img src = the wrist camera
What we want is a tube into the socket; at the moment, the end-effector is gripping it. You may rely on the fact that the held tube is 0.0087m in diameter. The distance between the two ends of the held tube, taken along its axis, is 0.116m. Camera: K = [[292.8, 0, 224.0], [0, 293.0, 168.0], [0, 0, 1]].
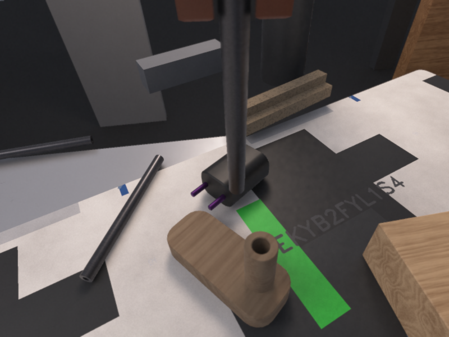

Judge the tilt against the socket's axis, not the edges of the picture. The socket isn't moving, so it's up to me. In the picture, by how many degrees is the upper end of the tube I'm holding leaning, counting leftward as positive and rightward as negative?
-2°

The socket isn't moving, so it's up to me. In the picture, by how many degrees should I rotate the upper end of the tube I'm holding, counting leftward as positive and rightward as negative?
2°

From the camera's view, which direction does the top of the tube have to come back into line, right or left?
Left

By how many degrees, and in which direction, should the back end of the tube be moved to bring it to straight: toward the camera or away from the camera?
13°, away from the camera

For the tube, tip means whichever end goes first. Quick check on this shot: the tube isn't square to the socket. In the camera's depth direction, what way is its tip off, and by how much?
Away from the camera, 13°

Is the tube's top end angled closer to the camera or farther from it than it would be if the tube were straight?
It's angled closer to the camera.

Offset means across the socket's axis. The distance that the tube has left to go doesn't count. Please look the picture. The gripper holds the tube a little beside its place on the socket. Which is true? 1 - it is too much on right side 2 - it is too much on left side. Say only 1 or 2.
2

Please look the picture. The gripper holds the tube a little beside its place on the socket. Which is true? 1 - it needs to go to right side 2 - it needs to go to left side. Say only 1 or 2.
1

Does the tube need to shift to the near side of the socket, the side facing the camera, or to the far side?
near
